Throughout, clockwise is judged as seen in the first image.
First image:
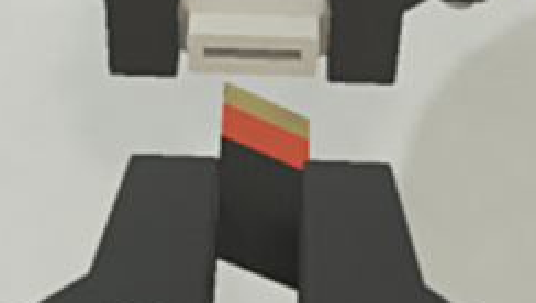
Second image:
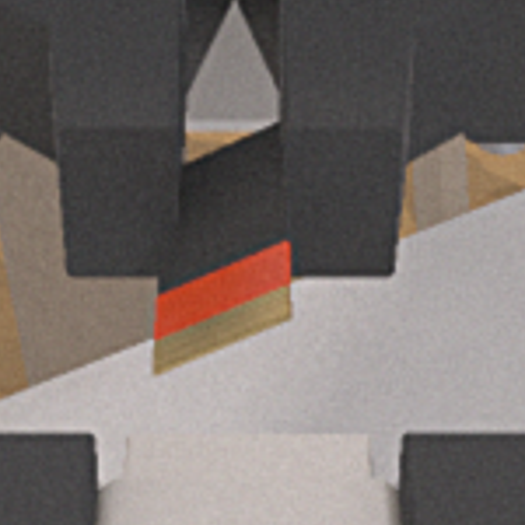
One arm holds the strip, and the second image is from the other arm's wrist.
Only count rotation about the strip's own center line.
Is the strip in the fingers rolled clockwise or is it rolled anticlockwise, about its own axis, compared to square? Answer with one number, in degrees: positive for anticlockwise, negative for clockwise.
-26.2
